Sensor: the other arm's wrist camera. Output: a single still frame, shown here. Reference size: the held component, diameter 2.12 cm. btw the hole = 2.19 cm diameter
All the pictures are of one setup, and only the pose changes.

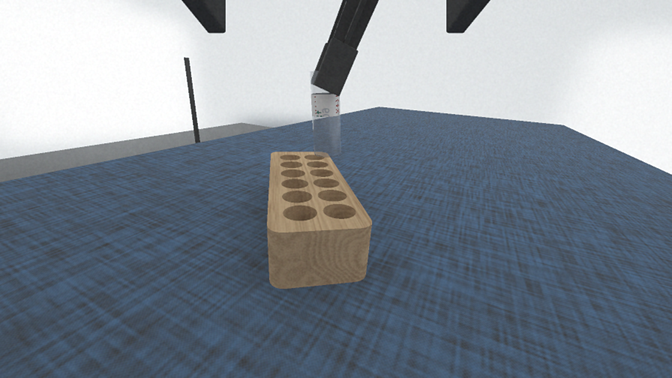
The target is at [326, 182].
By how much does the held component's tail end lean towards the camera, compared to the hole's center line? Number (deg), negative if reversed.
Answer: 1

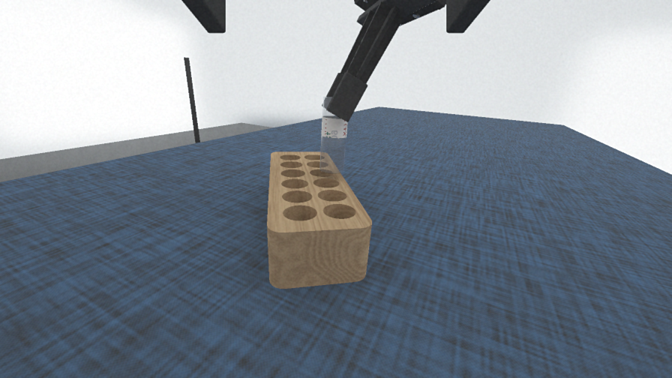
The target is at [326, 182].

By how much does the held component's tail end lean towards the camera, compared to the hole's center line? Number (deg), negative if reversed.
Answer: -2

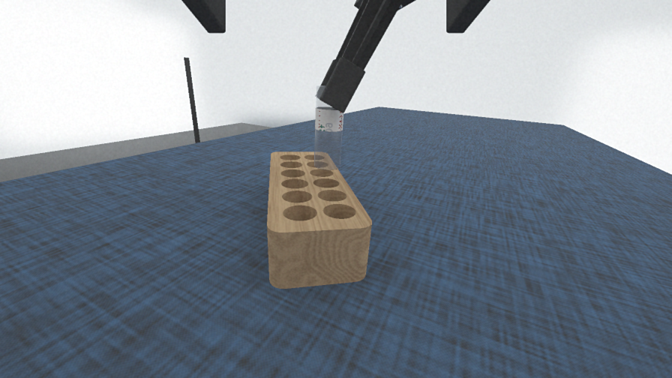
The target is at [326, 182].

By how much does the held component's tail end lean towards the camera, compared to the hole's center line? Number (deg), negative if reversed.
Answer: 0

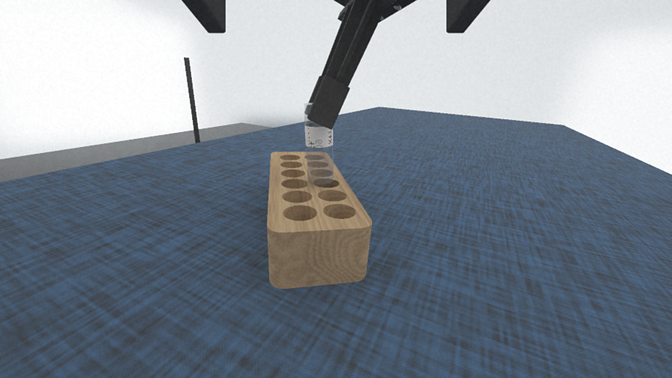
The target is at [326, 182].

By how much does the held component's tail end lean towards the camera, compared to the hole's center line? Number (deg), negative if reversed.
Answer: 0

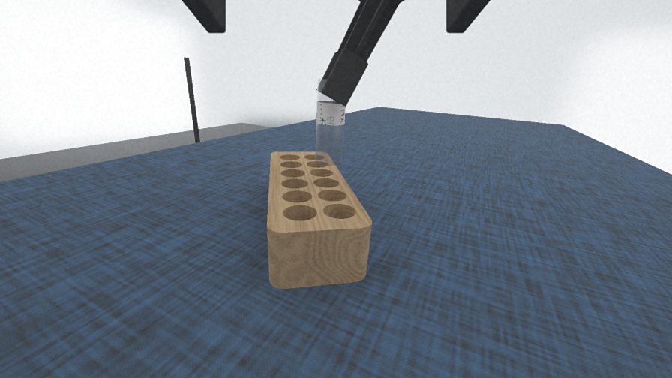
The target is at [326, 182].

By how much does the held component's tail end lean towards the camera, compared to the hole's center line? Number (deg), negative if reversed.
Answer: 0

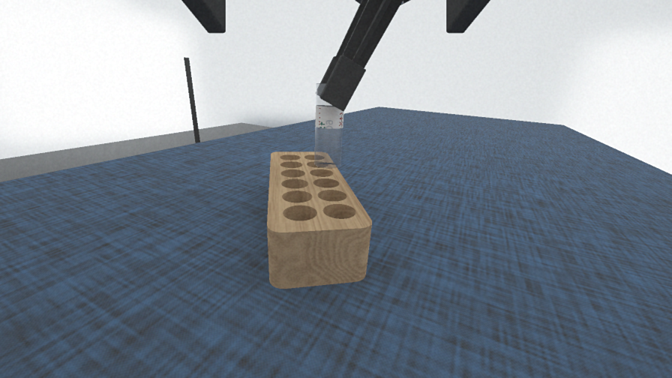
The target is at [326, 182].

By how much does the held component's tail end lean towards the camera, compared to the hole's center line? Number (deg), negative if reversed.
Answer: -2

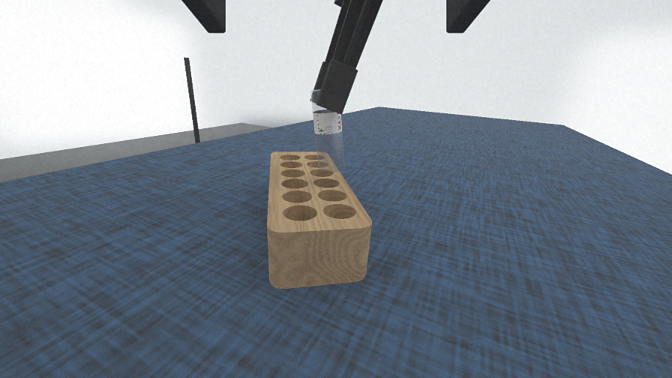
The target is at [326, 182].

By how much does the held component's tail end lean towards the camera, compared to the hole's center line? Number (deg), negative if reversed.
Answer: 1

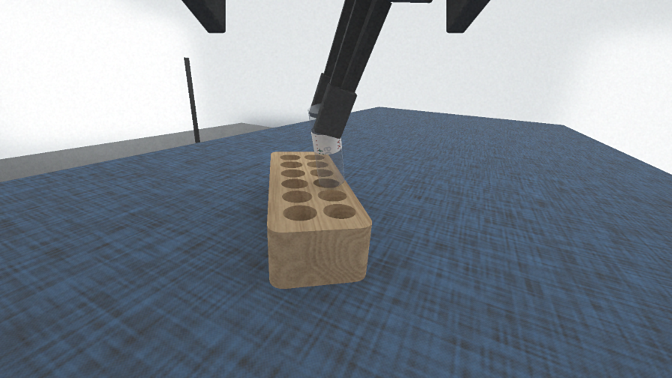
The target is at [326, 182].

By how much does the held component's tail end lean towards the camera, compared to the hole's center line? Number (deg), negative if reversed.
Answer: 14
